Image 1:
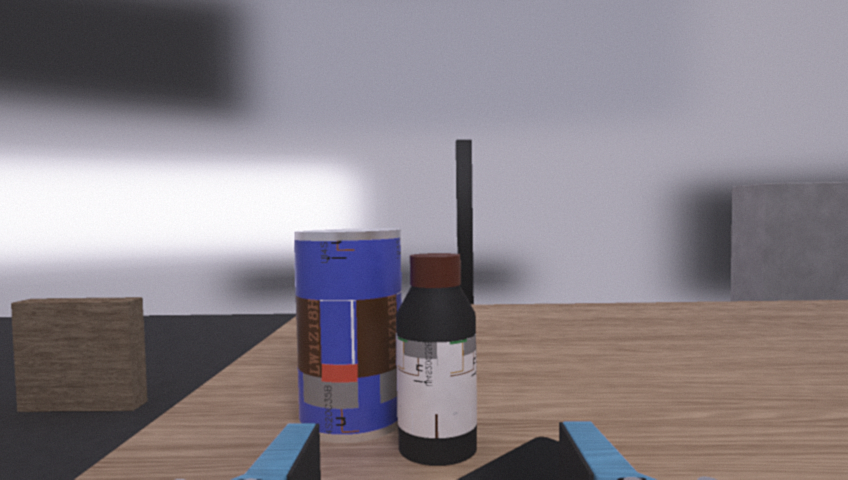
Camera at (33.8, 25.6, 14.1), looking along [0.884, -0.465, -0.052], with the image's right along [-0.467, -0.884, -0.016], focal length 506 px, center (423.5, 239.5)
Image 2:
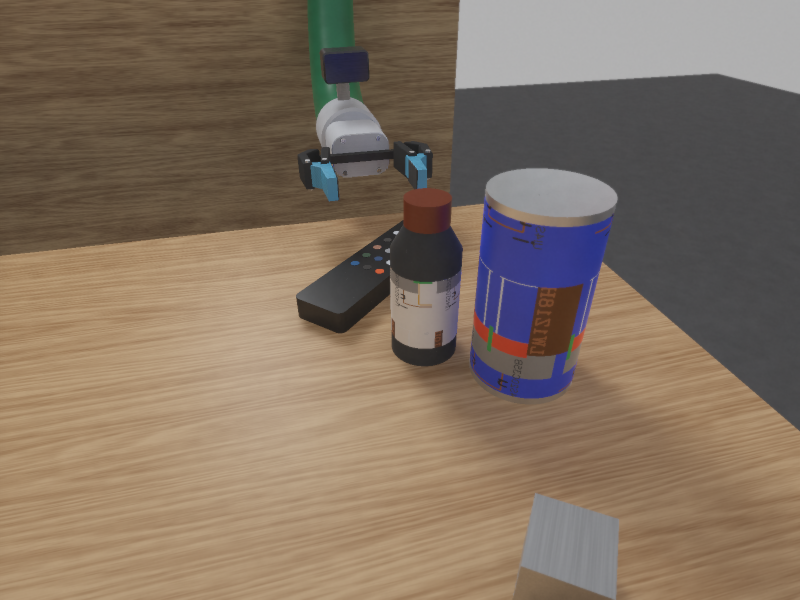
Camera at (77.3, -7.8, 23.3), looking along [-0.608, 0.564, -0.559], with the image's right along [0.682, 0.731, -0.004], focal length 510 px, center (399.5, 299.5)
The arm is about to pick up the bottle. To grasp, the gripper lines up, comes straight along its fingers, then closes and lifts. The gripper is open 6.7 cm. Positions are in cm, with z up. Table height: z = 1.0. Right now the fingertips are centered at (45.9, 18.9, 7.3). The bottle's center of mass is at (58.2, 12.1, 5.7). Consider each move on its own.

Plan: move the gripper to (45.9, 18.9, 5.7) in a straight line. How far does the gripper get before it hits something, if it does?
All the way

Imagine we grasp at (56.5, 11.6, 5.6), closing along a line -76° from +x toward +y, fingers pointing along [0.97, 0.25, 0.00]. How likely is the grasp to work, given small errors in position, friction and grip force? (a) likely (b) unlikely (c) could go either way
b

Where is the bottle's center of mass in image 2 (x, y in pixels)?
(425, 287)
